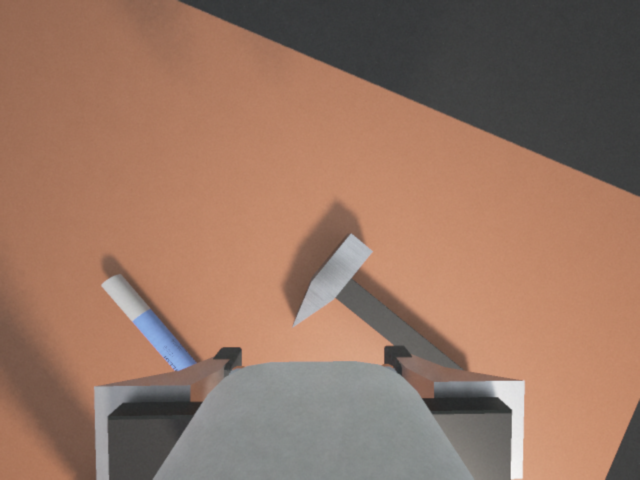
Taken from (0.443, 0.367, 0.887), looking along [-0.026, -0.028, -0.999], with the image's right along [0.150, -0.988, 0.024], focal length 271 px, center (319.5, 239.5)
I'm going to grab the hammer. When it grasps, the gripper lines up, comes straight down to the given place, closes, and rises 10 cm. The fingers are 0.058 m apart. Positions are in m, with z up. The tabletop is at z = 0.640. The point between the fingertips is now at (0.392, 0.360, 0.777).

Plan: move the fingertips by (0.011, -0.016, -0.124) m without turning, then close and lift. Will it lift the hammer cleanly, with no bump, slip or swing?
Yes
